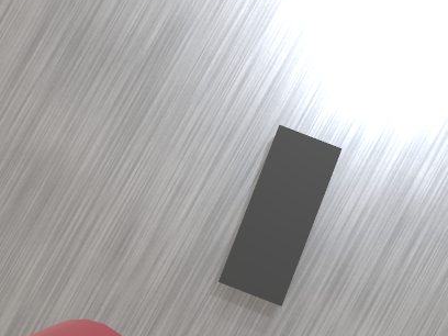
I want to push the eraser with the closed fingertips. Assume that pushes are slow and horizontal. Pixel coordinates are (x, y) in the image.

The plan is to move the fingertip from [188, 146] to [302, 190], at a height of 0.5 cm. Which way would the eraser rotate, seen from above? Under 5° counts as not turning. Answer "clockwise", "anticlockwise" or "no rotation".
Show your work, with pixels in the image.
In the image, it goes mostly right.
The center of mass is at [280, 215].
The push's line passes above the center of mass.
Pushing right, above the center of mass, turns it clockwise.
Answer: clockwise
